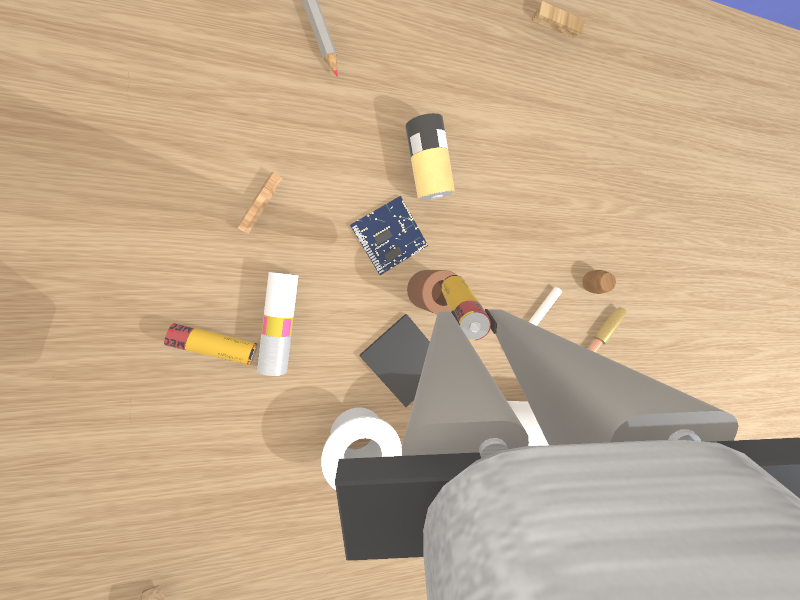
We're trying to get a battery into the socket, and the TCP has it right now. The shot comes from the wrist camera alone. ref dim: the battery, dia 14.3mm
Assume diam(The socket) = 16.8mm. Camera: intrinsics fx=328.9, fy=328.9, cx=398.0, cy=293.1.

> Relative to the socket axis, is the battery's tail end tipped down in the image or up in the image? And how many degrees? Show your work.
Tip at [453, 286]
50 mm back along its center line: [474, 326]
If it were straight, that would be at [501, 292]
The difference has a component of 37.6 px down in the image
At about 2.35 px/mm, that's 37.6 / 2.35 = 16.0 mm
Its tail end leans asin(16.0 / 50) = 19° that way, so its tip points up in the image
=> 19° down
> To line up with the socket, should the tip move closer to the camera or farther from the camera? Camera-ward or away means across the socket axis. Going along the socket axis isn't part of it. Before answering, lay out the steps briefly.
Tip at [453, 286], socket at [444, 292]
Gap along the axis ≈ 23.9 mm
Pushed straight in, it lands at [438, 284]
Its miss has a component of 6.7 px closer to the camera
Scale that way ≈ 1.46 px/mm
Offset = 6.7 / 1.46 = 4.6 mm
=> farther
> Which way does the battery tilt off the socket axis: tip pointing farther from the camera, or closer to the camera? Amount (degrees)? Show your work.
Tip at [453, 286]
50 mm back along its center line: [474, 326]
If it were straight, that would be at [501, 292]
The difference has a component of 17.2 px closer to the camera
At about 2.12 px/mm, that's 17.2 / 2.12 = 8.1 mm
Its tail end leans asin(8.1 / 50) = 9° that way, so its tip points farther from the camera
=> 9° farther
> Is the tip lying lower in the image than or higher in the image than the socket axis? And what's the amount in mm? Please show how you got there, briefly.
Tip at [453, 286], socket at [444, 292]
Gap along the axis ≈ 23.9 mm
Pushed straight in, it lands at [438, 284]
Its miss has a component of 7.1 px up in the image
Scale that way ≈ 1.56 px/mm
Offset = 7.1 / 1.56 = 4.6 mm
=> 4.6 mm higher
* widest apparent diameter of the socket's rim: 26 px
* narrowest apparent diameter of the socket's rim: 24 px
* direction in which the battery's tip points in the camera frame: [-0.02, -0.36, 0.93]
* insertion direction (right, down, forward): [-0.24, -0.07, 0.97]
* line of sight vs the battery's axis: 23°
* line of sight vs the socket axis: 22°
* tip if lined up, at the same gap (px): [459, 295]
